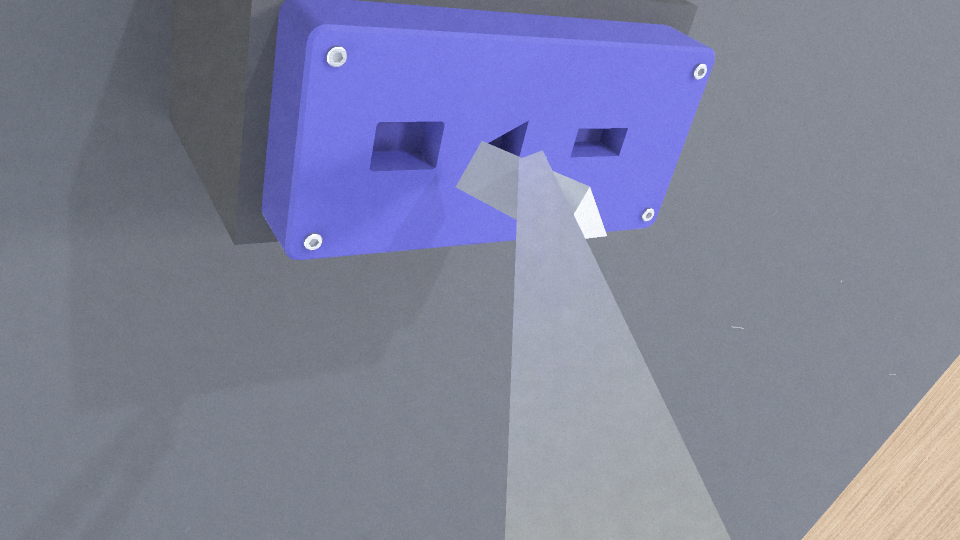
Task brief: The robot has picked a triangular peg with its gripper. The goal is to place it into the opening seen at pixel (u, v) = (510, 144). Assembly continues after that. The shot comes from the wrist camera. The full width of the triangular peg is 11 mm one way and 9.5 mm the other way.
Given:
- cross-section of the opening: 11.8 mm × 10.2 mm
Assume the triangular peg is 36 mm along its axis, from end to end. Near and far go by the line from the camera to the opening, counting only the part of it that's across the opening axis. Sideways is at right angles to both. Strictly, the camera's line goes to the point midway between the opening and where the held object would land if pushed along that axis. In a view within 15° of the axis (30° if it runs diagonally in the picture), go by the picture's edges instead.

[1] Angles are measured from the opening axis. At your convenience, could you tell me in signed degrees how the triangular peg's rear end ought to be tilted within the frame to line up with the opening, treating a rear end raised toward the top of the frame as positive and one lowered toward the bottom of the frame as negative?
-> -10°

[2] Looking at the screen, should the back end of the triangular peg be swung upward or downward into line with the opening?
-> downward

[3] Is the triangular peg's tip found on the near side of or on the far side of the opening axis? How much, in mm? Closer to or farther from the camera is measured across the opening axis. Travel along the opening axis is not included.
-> Near side, 11 mm

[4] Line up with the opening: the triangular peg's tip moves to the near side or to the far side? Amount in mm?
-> Far side, 11 mm

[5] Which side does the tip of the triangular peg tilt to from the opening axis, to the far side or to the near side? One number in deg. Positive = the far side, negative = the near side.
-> 8

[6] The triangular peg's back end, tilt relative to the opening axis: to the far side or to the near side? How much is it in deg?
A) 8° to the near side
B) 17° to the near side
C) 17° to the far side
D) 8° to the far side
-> A

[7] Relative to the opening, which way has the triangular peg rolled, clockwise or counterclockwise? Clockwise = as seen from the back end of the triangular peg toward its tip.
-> Counterclockwise

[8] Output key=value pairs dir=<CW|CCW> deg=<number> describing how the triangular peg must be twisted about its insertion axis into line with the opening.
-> dir=CW deg=31
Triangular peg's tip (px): [479, 170]
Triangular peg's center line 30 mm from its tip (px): [564, 211]
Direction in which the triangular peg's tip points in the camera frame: [-0.51, -0.34, 0.79]
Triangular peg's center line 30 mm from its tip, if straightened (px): [556, 245]
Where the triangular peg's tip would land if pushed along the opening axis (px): [456, 148]
